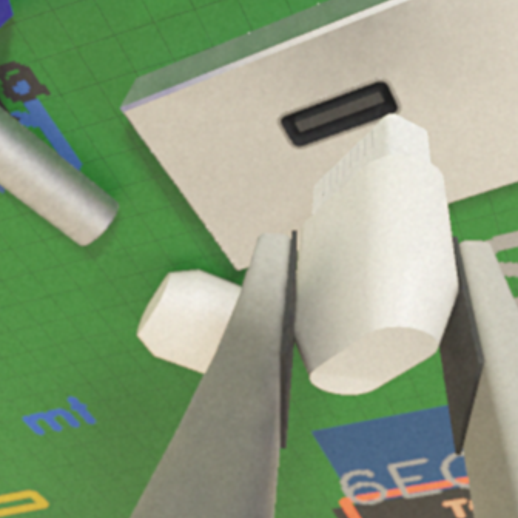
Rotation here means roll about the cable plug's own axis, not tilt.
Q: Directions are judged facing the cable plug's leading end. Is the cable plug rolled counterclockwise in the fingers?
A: yes
